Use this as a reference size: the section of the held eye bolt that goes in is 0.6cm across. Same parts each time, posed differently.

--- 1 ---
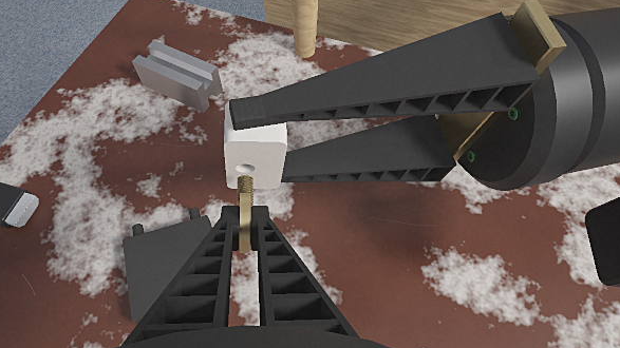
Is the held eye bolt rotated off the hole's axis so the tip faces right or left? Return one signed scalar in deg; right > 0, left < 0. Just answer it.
0
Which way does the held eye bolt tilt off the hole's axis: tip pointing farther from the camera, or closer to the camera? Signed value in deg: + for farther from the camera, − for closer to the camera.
0
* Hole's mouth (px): [245, 168]
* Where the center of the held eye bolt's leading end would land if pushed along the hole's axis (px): [245, 168]

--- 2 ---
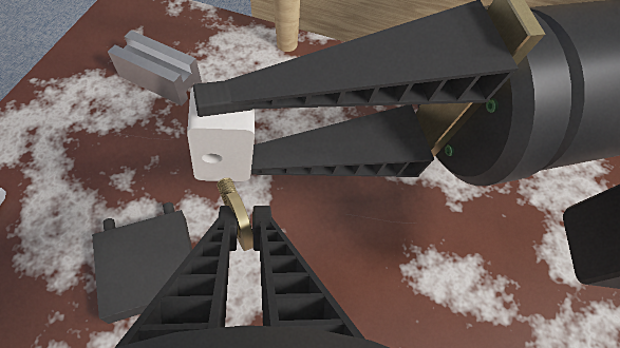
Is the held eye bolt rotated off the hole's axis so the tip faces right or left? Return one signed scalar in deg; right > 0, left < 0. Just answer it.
-20
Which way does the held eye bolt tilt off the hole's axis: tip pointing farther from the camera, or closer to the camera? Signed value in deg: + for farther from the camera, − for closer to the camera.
10
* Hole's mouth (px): [212, 158]
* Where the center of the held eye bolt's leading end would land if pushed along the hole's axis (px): [224, 169]

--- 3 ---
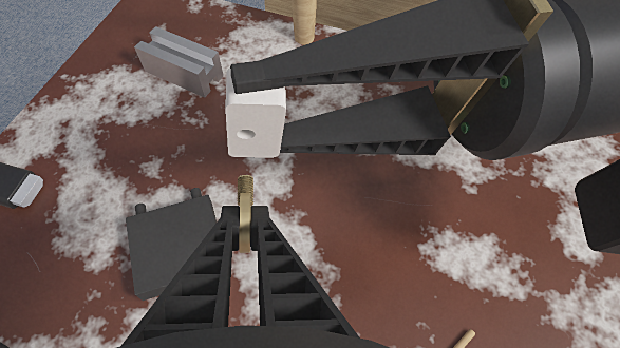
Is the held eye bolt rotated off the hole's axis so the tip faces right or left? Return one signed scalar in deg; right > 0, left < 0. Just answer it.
0
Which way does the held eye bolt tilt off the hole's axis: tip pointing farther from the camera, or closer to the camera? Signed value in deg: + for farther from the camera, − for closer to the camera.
0
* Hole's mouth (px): [246, 134]
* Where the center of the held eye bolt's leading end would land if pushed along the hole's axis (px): [246, 134]

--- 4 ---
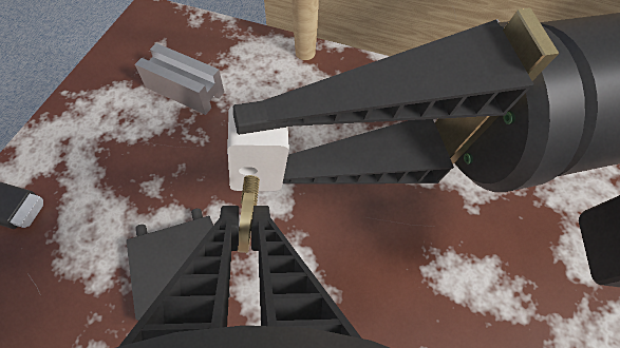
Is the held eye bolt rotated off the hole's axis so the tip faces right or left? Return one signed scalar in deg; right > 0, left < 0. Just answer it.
6
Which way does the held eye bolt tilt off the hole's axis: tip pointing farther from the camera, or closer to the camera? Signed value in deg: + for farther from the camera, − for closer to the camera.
1
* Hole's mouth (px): [248, 171]
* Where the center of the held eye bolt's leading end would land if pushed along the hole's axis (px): [251, 165]

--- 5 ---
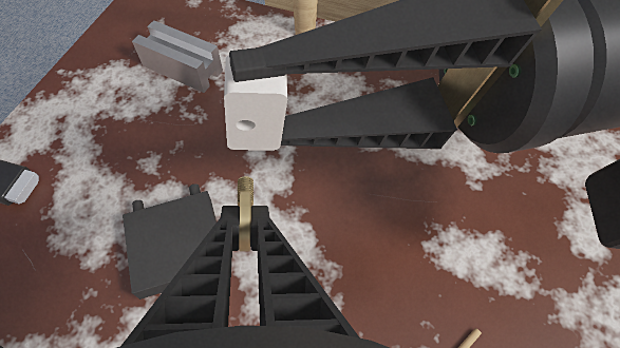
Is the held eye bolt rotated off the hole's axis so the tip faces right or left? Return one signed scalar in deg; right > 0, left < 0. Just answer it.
0
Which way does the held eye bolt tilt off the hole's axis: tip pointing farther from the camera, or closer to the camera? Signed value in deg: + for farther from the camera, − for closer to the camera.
9
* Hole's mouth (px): [245, 125]
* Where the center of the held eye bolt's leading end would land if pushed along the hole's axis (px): [245, 138]

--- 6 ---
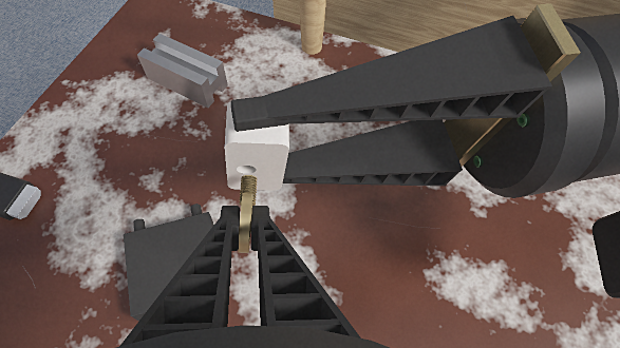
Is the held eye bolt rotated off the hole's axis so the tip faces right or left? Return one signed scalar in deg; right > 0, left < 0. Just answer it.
2
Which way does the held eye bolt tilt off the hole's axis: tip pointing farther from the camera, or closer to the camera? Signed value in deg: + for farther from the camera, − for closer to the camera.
-1
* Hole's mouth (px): [246, 169]
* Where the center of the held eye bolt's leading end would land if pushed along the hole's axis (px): [249, 171]

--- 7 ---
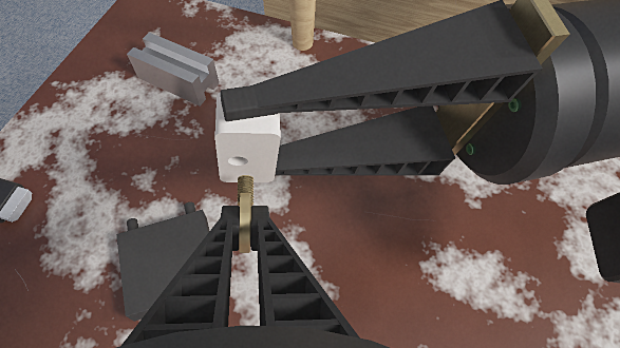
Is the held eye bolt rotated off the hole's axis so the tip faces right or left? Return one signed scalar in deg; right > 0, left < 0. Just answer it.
0
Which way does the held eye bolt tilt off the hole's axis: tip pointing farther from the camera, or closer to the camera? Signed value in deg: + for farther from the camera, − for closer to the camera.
0
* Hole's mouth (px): [238, 161]
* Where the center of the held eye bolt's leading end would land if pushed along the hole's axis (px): [245, 166]

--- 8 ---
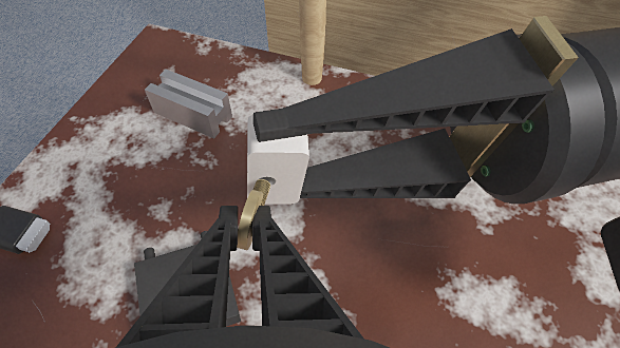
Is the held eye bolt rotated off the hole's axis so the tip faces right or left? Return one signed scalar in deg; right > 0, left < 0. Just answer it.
16
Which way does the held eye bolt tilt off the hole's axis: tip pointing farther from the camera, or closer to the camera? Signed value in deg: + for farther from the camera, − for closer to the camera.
13
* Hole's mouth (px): [266, 181]
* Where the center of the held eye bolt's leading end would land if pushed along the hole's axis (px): [263, 181]
